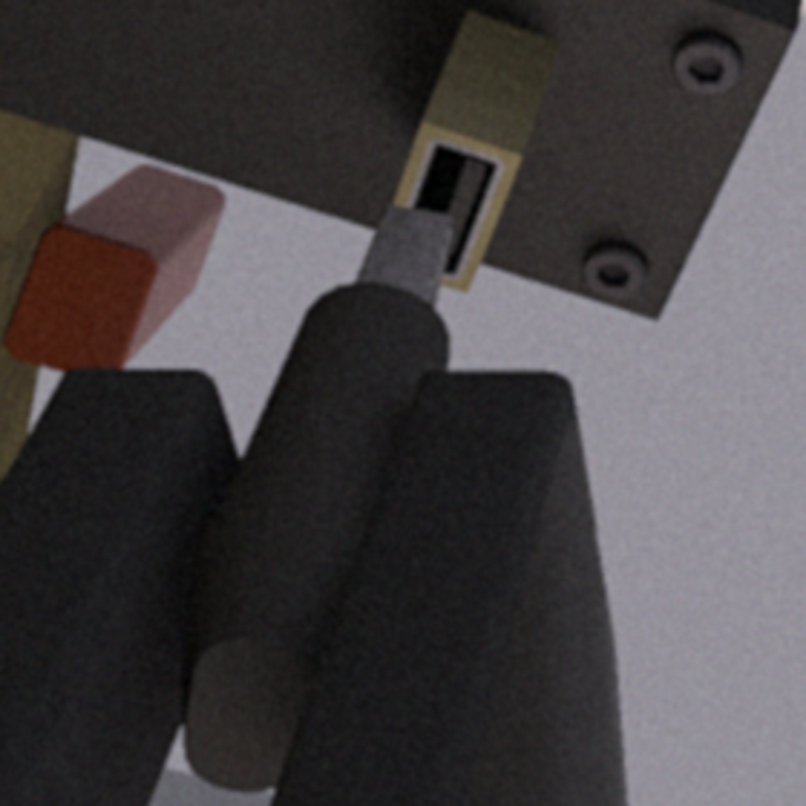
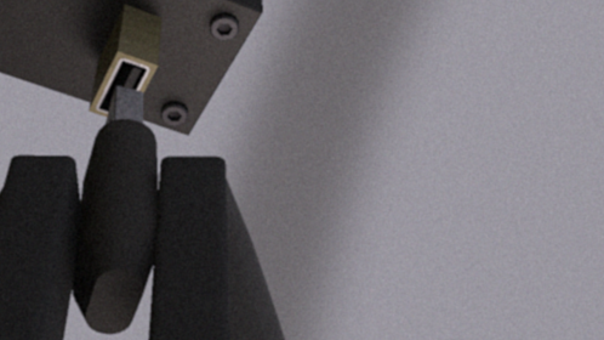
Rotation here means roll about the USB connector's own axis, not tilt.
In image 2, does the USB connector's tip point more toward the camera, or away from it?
away
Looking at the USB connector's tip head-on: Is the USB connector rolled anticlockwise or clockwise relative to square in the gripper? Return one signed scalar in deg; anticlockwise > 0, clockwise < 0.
+16
